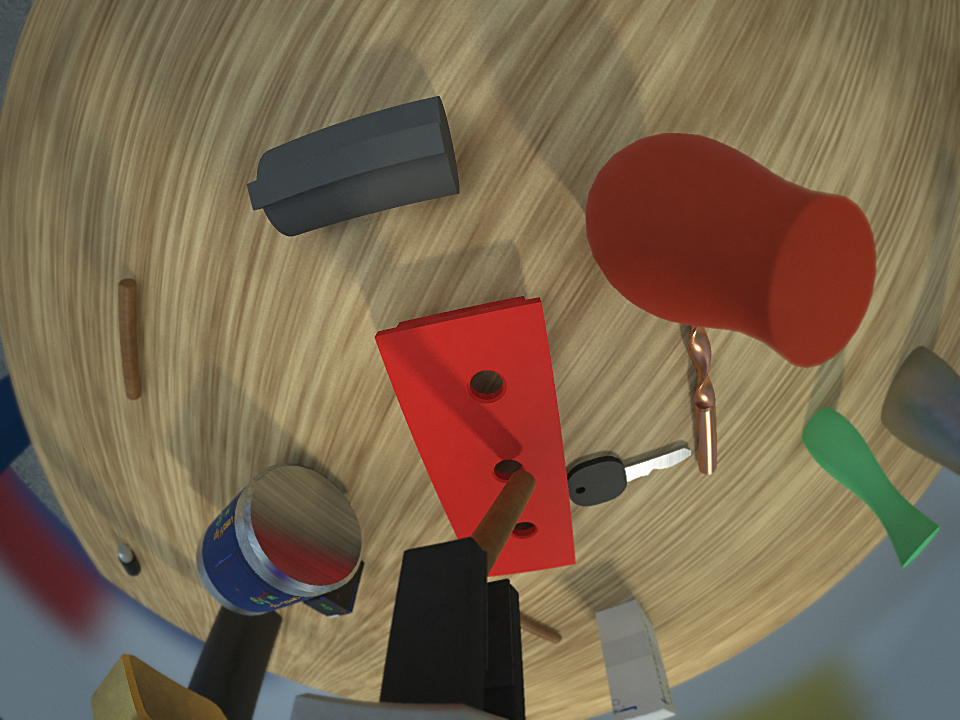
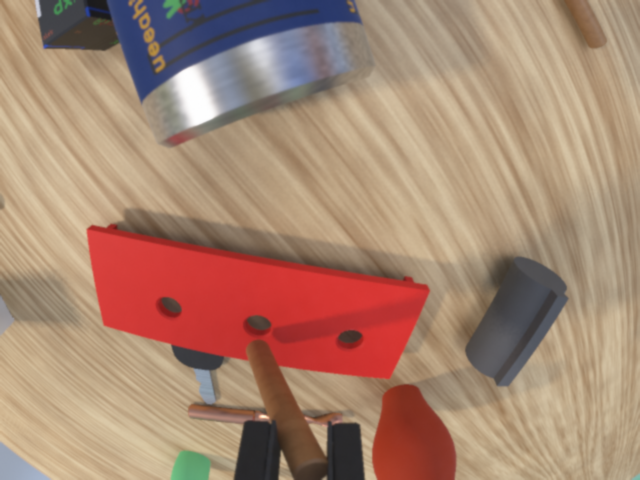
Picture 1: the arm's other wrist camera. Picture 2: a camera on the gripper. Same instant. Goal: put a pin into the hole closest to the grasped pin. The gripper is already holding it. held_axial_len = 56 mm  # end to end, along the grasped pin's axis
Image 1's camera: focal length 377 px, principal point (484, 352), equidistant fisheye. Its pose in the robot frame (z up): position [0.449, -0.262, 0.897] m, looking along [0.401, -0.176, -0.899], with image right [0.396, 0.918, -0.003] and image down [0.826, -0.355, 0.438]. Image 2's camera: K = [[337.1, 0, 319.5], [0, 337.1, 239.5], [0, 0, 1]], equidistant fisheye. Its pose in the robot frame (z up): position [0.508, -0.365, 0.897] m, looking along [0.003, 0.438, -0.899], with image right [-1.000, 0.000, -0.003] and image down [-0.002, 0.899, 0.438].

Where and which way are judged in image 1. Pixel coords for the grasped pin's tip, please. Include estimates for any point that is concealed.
(523, 481)
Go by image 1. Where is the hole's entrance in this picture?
(508, 471)
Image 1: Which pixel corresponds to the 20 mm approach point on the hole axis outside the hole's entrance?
(511, 520)
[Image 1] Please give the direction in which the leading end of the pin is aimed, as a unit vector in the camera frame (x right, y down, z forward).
[0.37, -0.19, 0.91]
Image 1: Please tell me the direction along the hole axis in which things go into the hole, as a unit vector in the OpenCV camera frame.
[0.00, -0.44, 0.90]
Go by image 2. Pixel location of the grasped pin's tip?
(257, 349)
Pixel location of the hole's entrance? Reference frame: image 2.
(258, 326)
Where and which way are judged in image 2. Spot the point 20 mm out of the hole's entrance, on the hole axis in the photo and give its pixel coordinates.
(248, 369)
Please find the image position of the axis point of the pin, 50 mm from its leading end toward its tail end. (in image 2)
(302, 453)
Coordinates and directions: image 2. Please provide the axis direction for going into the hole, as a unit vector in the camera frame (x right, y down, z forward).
[0.00, -0.44, 0.90]
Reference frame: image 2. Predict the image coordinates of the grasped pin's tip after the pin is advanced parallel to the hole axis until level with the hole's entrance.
(260, 336)
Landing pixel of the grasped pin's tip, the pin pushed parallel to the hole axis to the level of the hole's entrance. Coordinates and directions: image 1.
(522, 466)
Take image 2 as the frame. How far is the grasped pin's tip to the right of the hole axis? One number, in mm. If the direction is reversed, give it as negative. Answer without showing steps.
1.4
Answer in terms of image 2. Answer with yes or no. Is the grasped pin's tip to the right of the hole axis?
Yes
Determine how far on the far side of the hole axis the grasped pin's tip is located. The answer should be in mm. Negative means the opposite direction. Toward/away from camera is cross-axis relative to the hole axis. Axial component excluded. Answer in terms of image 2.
4.4
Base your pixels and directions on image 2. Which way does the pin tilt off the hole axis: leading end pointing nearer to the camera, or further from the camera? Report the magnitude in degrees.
Further, 20 degrees
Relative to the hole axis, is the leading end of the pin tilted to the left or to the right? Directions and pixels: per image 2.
Left
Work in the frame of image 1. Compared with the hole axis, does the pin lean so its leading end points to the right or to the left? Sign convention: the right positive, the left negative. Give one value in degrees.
20
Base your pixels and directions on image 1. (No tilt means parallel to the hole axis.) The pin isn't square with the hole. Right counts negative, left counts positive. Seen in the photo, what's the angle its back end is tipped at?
20°
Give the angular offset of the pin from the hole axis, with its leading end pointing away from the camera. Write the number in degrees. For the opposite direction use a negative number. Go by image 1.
16
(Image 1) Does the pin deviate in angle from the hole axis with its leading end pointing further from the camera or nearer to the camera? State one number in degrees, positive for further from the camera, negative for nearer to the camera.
16
